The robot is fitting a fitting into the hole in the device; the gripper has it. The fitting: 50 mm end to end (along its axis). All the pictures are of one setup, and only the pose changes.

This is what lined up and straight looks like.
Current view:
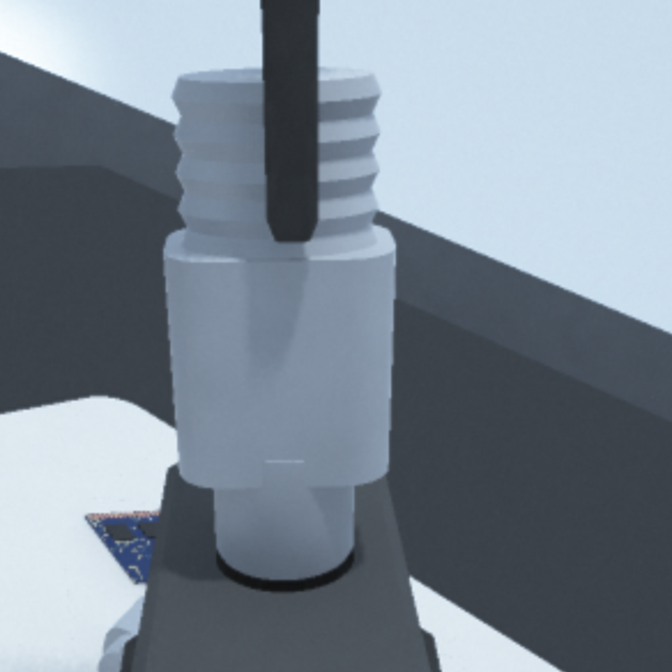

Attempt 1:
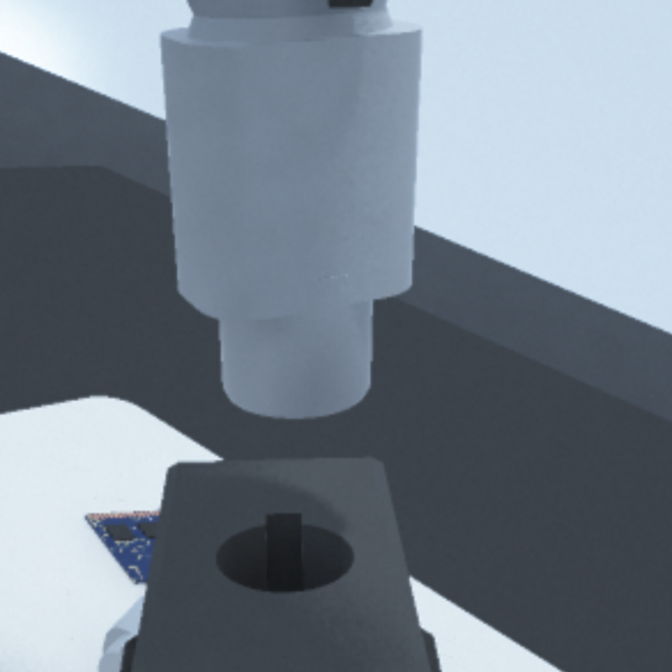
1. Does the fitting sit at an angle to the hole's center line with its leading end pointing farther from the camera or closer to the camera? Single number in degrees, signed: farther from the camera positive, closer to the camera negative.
3
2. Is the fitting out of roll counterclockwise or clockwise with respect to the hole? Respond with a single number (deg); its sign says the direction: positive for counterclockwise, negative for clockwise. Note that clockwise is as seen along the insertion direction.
24
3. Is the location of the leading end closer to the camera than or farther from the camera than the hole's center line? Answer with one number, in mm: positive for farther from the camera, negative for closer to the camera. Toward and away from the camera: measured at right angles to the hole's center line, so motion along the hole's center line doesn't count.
1
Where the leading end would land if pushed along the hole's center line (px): (298, 552)

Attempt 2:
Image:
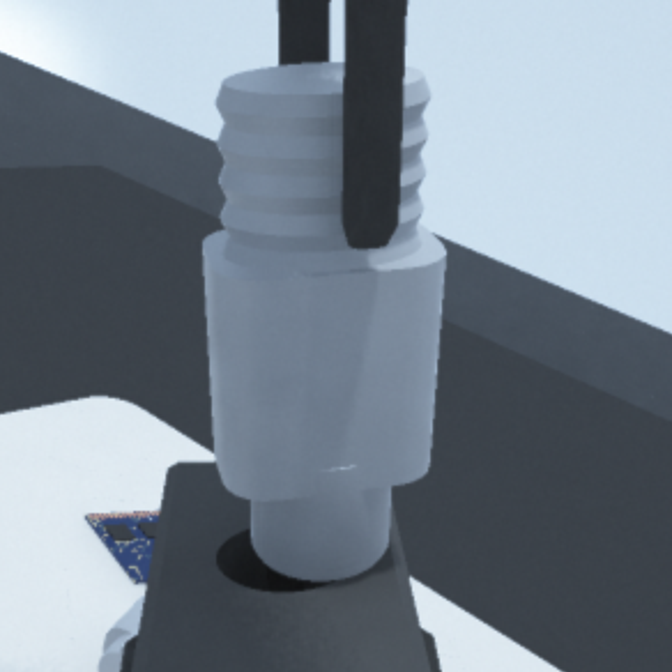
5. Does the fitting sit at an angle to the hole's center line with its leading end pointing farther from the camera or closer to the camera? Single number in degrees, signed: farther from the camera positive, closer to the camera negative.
6
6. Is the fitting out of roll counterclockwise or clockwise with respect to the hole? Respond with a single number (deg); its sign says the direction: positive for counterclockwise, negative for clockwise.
11
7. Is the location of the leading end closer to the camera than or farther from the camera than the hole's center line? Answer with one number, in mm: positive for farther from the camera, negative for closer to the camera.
0
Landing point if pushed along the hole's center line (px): (319, 554)

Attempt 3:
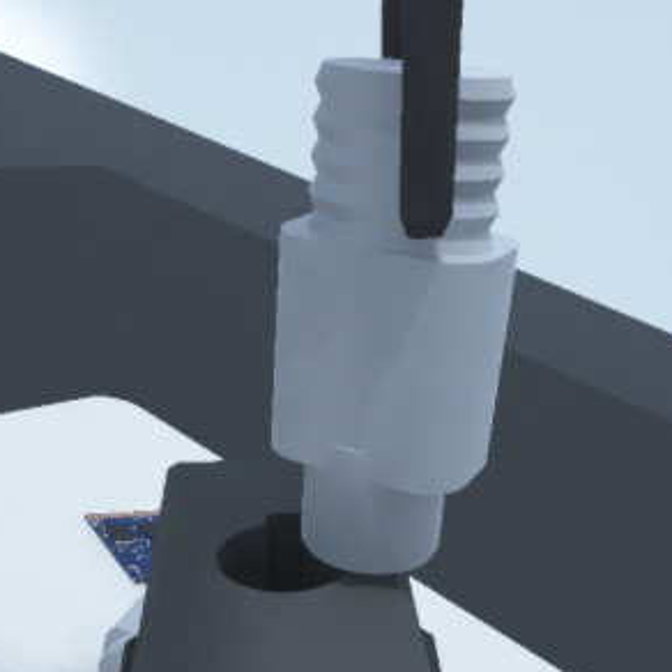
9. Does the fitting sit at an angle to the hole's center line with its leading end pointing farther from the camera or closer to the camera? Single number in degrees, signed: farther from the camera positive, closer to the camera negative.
0
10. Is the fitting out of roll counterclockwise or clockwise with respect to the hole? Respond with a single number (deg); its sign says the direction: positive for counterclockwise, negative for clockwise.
-31
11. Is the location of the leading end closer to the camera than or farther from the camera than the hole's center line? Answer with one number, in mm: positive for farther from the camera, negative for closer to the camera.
1
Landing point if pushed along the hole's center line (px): (368, 553)

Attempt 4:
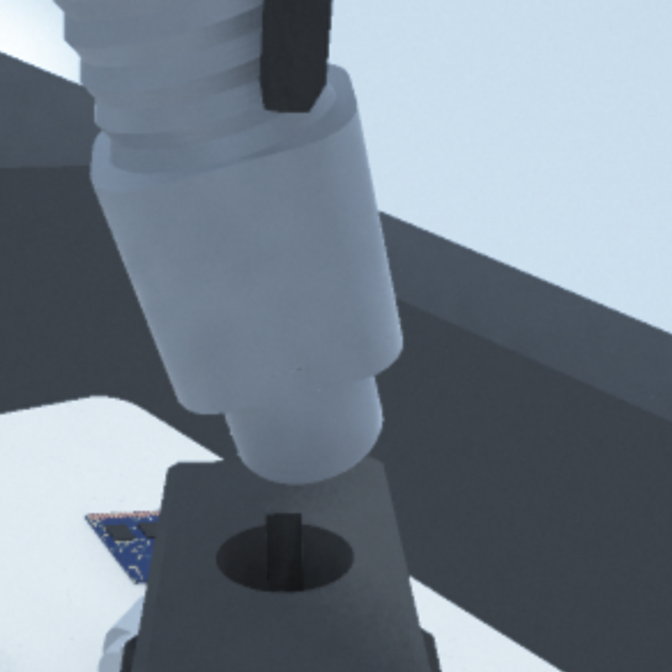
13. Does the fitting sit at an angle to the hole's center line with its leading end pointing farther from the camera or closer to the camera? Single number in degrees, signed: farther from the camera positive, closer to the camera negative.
17
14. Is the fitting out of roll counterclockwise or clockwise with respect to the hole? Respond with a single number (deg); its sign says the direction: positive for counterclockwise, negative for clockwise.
1
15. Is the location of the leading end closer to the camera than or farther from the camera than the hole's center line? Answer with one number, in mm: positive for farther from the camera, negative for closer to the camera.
-3
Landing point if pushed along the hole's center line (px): (311, 567)

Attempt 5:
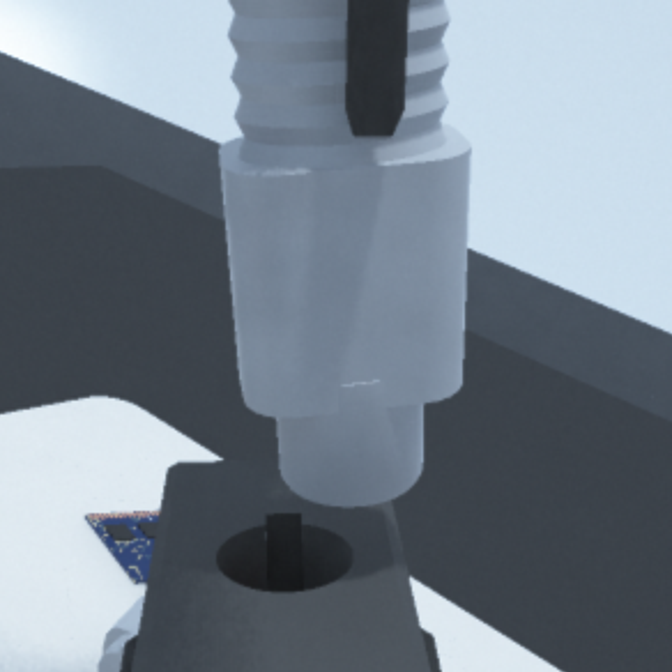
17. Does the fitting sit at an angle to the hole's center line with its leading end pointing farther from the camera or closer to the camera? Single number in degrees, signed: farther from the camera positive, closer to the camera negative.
5
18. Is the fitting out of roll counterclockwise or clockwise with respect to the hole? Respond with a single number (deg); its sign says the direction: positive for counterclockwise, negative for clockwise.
6
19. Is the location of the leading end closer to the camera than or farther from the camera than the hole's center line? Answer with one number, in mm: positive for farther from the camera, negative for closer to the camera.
0
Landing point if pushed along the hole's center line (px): (349, 554)

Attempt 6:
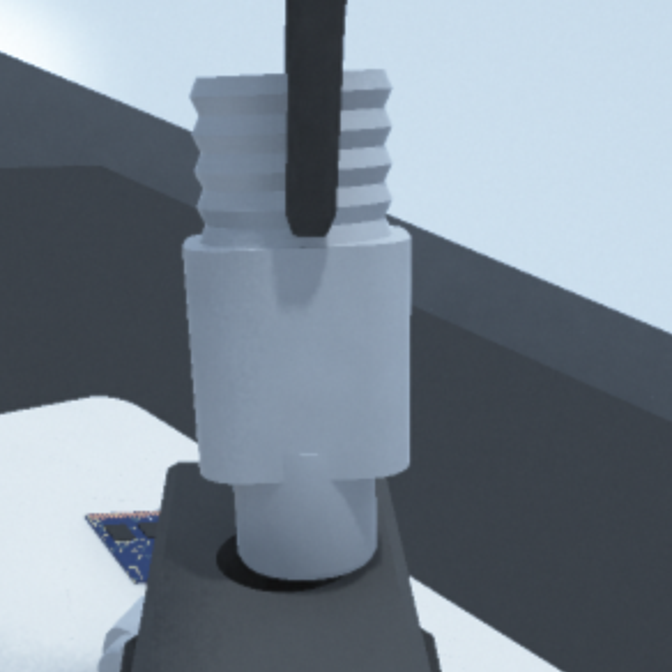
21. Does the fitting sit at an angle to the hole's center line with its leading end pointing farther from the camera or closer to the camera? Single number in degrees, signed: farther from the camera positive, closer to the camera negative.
-6
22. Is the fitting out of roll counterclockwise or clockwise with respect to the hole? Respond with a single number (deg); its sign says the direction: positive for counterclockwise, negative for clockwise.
0
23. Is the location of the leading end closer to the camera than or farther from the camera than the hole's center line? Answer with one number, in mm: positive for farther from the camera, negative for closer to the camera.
-1
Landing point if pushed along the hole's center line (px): (307, 561)

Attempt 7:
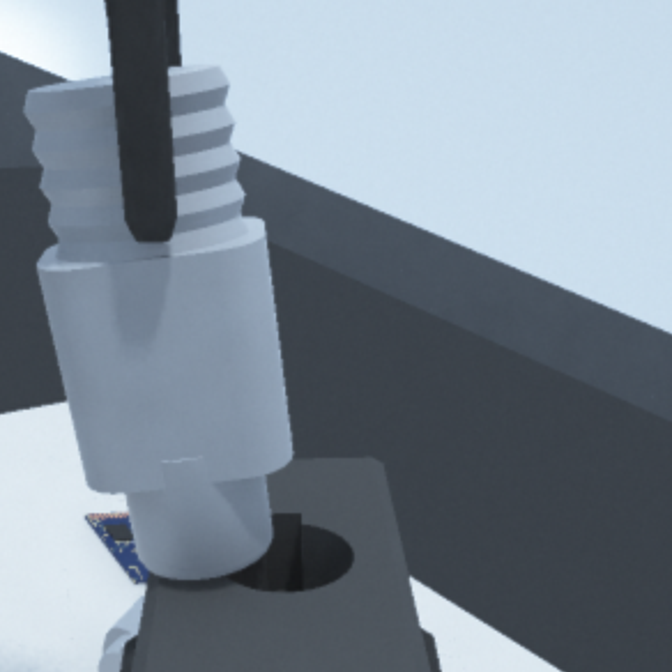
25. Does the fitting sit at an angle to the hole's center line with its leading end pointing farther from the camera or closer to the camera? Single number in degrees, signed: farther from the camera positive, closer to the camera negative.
-2
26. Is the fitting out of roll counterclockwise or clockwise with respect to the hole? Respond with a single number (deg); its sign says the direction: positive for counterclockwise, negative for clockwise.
1
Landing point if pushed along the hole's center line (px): (206, 557)
